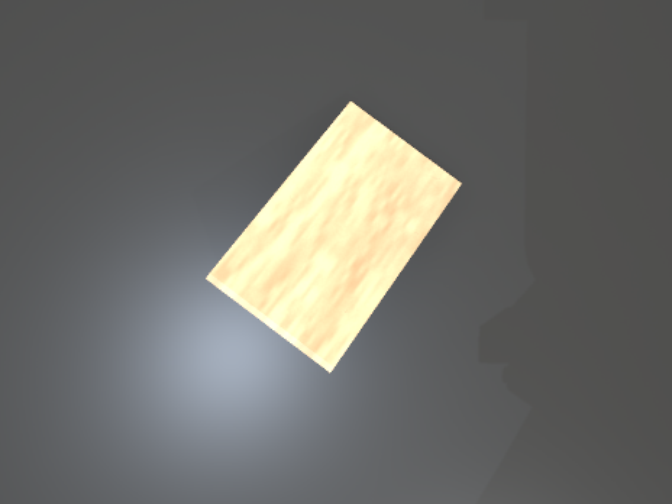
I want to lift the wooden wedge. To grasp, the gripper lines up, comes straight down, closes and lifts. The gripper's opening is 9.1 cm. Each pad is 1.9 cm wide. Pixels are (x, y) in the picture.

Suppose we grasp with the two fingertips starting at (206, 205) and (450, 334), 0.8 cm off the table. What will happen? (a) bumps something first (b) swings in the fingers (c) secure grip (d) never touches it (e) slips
c
